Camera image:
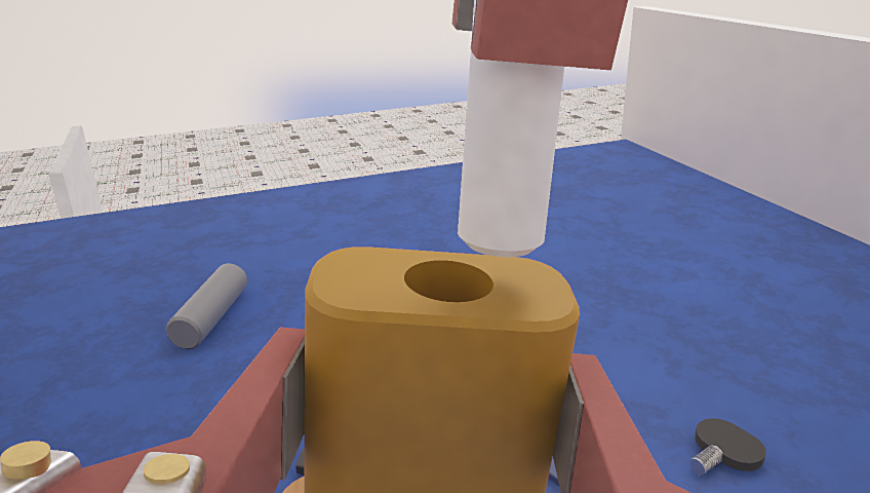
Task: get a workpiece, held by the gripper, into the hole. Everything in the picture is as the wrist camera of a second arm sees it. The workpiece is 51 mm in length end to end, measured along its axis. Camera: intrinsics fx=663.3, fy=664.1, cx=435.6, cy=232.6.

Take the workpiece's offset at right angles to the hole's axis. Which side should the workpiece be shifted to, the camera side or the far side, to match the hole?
The camera side, 1 mm.
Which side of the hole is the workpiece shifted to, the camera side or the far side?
The far side, 1 mm.
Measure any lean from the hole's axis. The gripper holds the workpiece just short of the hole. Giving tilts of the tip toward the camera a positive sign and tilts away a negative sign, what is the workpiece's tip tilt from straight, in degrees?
+4°
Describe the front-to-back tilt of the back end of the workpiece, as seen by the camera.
Leaning away from the camera
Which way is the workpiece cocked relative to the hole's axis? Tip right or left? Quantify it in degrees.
2° right
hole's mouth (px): (448, 280)
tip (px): (499, 245)
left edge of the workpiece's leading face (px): (467, 242)
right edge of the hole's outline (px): (493, 285)
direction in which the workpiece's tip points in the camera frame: [-0.06, 0.94, 0.33]
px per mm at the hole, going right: 6.3
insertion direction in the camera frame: [-0.08, 0.92, 0.39]
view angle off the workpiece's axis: 70°
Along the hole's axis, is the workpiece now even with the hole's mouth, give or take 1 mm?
no
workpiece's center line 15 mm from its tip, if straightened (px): (512, 152)
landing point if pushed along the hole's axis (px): (494, 282)
